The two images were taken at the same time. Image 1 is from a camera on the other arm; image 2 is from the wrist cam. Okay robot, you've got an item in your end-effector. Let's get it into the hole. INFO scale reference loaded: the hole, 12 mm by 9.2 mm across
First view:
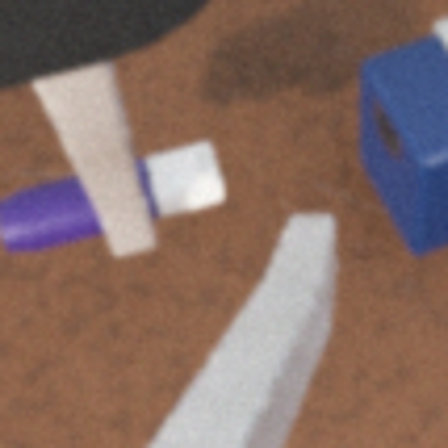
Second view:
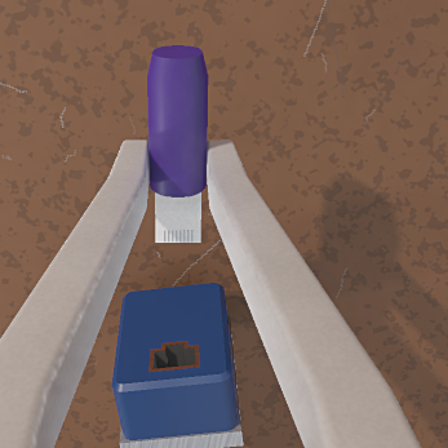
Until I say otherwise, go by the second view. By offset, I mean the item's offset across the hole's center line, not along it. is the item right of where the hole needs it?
yes

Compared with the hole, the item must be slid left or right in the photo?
Left

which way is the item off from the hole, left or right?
right

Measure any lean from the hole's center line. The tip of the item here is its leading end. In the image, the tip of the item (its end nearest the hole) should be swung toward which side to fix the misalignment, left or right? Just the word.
right

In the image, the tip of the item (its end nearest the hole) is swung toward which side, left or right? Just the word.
left

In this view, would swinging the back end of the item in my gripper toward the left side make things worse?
No
